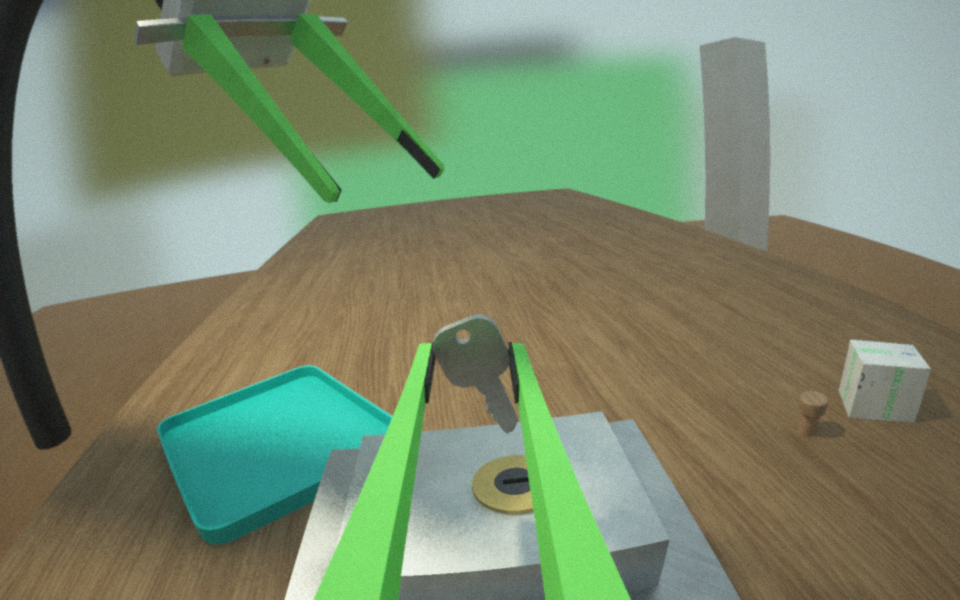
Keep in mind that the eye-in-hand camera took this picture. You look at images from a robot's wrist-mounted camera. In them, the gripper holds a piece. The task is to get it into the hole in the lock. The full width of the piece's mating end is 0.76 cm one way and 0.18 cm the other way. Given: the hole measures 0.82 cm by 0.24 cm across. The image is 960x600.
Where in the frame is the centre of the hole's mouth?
(515, 480)
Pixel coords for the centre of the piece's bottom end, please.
(509, 430)
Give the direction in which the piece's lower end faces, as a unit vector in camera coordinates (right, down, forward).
[0.40, 0.86, 0.31]
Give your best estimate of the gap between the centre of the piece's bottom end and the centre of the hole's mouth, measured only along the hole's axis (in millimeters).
20.2 mm
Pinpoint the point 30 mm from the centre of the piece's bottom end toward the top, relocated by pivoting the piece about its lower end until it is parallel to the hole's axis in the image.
(503, 336)
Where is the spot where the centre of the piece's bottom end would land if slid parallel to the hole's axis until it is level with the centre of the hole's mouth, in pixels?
(512, 483)
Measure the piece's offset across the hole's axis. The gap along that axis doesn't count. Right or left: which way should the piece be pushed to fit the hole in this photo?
It should be pushed to the right.
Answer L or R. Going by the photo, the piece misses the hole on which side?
L
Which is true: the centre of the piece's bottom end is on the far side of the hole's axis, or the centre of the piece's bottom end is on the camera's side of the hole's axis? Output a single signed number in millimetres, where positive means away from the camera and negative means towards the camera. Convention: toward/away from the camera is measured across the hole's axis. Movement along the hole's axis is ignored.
-0.9
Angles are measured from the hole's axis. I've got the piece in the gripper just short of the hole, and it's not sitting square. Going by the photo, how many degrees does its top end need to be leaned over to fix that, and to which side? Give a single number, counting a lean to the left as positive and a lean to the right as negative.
-19°
